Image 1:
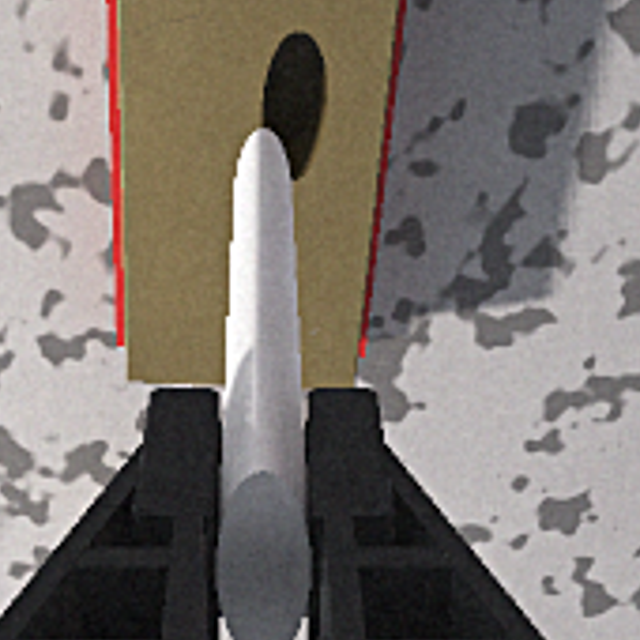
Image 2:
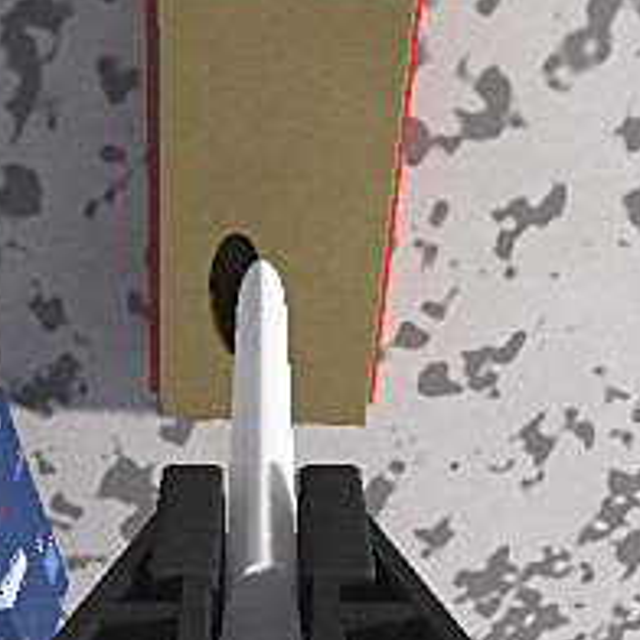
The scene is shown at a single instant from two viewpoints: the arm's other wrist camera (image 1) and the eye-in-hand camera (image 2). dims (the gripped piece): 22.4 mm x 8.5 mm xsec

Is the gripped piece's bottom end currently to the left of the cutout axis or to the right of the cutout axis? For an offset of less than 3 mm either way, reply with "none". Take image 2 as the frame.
Right
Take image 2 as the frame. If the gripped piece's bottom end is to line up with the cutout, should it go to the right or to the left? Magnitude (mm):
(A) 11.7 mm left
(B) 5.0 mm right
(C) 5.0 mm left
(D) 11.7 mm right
C
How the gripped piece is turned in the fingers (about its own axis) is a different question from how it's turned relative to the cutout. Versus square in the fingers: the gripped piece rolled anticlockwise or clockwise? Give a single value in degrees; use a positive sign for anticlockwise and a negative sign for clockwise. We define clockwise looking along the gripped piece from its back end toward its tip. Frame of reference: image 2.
0
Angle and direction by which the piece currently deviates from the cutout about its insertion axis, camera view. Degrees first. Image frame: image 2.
3° counterclockwise
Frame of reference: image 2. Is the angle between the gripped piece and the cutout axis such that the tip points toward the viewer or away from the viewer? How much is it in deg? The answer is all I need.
Toward, 2 deg
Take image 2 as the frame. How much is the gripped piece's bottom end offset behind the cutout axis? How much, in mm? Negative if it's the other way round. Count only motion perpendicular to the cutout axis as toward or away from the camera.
-4.8
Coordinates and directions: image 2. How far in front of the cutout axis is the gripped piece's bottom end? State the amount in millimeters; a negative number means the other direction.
4.8
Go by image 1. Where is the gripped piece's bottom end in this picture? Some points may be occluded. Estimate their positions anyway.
(263, 203)
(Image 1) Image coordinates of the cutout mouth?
(294, 109)
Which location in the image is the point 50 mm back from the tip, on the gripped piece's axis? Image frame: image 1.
(263, 369)
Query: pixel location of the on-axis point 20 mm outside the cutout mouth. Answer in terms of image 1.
(298, 155)
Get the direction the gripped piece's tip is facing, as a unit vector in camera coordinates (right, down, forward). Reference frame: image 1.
[0.00, -0.60, 0.80]
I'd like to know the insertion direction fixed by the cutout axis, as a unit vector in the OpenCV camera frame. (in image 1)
[0.00, -0.62, 0.78]
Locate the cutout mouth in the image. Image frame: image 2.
(235, 296)
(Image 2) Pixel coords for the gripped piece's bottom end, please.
(261, 323)
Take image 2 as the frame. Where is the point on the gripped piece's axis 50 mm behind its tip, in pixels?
(261, 469)
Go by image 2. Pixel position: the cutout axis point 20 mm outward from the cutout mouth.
(232, 333)
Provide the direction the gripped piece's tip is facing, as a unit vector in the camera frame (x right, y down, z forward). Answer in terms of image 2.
[0.00, -0.60, 0.80]
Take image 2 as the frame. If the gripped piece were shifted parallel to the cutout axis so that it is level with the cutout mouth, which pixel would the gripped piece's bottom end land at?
(261, 273)
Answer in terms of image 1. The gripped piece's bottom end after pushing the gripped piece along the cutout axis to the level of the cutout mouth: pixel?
(262, 136)
